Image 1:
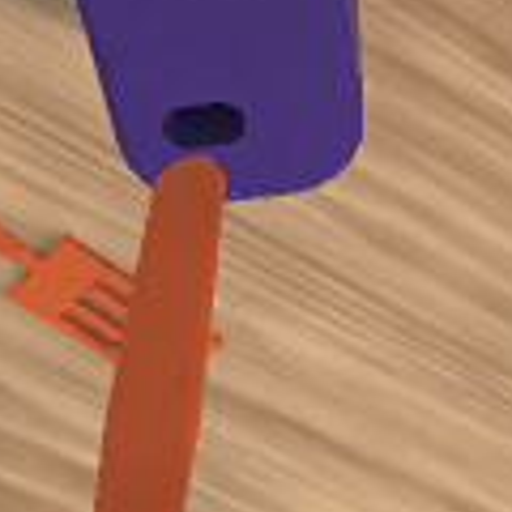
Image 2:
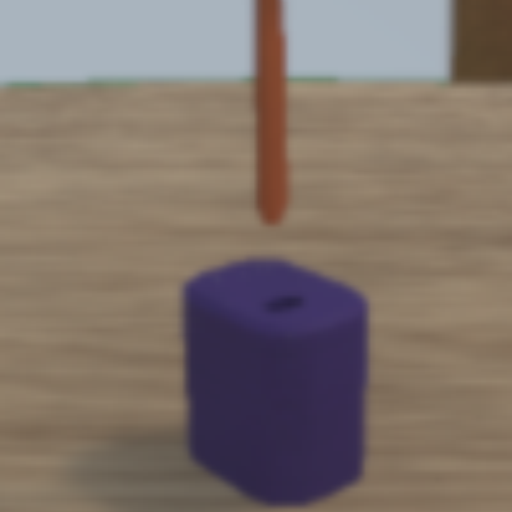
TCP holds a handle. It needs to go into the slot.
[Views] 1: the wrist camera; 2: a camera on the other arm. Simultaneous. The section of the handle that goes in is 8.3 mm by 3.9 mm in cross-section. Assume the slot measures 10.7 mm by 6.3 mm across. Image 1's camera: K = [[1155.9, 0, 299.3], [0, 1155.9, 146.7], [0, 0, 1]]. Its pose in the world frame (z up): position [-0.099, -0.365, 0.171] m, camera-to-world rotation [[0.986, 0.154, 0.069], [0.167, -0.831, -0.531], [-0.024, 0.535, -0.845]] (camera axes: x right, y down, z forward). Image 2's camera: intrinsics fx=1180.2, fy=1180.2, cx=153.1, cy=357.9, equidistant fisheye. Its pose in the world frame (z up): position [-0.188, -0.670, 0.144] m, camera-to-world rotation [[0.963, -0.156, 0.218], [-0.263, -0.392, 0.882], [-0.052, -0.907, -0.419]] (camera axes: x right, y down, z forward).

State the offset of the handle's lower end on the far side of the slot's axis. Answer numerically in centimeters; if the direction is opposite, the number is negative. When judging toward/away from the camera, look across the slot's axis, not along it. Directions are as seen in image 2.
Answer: 0.47
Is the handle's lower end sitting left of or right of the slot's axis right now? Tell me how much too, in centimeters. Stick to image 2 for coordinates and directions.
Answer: Left, 0.21 cm
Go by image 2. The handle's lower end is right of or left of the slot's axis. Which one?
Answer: Left
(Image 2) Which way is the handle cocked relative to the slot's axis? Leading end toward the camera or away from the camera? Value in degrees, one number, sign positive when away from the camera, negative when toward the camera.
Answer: -2
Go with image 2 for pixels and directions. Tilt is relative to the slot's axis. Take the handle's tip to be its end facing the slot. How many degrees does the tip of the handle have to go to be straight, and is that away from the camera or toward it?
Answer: 2°, away from the camera
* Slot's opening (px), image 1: [204, 126]
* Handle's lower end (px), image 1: [192, 166]
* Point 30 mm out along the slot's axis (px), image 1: [177, 273]
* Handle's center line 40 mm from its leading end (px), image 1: [152, 419]
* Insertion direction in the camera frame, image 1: [0.02, -0.53, 0.84]
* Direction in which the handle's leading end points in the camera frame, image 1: [0.00, -0.51, 0.86]
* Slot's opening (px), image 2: [283, 303]
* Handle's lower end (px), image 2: [272, 223]
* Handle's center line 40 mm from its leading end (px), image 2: [269, 43]
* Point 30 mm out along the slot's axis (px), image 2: [281, 173]
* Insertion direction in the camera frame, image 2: [0.05, 0.91, 0.42]
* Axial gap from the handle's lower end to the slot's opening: 1.72 cm
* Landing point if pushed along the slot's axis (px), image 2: [273, 295]
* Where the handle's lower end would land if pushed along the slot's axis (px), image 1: [206, 91]
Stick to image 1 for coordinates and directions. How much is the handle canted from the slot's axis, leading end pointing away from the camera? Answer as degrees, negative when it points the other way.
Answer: 2
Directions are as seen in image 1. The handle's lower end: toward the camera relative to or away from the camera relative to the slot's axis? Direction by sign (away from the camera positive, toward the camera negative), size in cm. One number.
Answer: -0.51
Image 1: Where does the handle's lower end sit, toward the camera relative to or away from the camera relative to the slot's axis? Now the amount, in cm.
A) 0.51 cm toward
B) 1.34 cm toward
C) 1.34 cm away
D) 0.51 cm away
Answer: A
